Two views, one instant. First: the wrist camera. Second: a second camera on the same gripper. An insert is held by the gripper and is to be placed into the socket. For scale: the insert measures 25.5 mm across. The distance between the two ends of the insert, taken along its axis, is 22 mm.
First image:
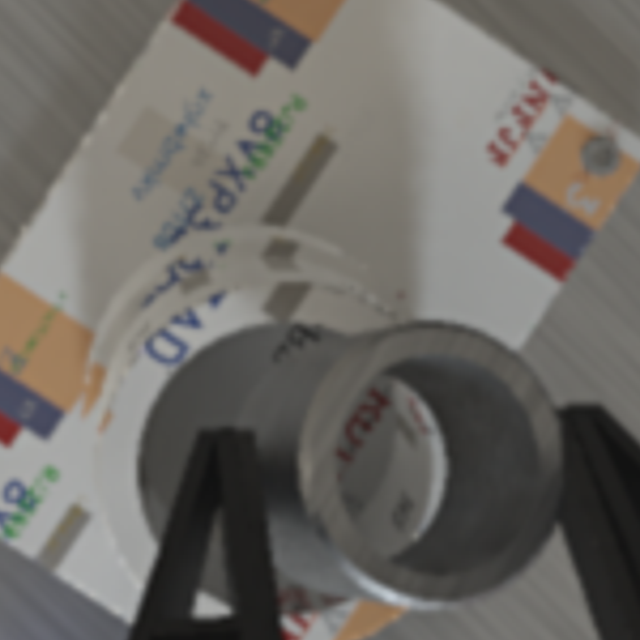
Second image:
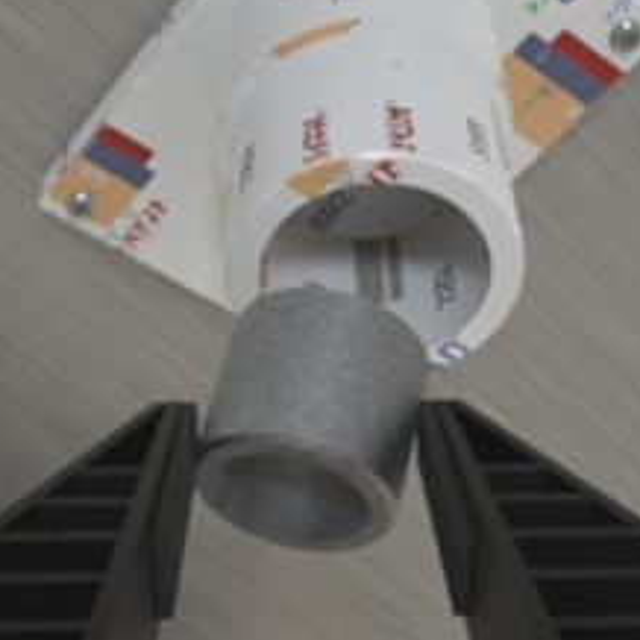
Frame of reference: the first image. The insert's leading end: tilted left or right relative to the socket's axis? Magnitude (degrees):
13 degrees left
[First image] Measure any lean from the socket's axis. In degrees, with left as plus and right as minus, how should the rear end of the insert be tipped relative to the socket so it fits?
+13°
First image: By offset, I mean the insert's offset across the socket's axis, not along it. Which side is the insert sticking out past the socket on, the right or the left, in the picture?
right
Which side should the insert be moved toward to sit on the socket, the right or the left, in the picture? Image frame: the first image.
left
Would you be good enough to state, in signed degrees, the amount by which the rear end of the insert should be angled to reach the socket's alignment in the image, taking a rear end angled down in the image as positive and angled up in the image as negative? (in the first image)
+11°
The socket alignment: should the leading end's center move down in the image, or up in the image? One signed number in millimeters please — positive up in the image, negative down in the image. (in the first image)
-2.7
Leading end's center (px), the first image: (354, 465)
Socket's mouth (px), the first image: (285, 469)
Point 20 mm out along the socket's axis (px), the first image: (302, 510)
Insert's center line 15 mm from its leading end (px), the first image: (408, 464)
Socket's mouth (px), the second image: (374, 277)
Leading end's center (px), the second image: (331, 352)
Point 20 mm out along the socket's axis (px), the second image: (382, 383)
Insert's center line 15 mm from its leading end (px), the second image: (305, 448)
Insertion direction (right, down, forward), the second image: [0.00, -0.70, 0.71]
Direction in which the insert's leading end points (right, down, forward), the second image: [0.23, -0.80, 0.56]
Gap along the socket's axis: 11.9 mm
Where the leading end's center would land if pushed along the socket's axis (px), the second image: (329, 291)
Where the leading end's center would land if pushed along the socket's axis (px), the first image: (340, 443)
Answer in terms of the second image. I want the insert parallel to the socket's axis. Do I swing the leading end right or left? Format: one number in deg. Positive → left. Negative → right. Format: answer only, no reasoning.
14
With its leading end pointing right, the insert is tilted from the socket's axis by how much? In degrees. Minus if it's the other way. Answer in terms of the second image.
14
